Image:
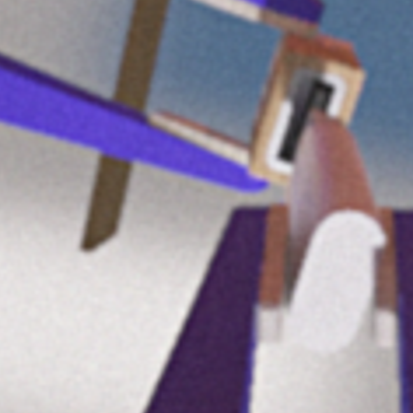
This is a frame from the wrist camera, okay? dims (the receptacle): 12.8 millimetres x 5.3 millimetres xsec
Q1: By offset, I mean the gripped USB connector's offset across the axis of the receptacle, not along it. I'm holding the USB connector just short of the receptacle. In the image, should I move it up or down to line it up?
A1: up
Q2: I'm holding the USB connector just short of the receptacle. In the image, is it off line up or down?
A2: down
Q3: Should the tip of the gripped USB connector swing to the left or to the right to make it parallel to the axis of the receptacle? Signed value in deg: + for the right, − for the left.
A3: 0.2
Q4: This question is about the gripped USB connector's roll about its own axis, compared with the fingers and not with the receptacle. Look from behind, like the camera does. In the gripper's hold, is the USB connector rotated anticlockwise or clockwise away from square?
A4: It's rotated clockwise by 16.4 degrees.
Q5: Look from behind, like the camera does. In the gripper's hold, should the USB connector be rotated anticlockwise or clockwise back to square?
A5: It should be rotated anticlockwise by 16.4 degrees.
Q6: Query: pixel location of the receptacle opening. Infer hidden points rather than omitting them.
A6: (305, 122)
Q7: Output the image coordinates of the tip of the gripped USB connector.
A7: (313, 155)
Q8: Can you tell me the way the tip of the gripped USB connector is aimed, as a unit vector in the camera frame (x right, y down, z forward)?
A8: [-0.06, -0.19, 0.98]
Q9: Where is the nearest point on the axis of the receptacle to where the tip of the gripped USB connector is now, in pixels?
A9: (308, 140)
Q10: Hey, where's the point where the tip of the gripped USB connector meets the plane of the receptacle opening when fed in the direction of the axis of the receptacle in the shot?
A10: (310, 137)
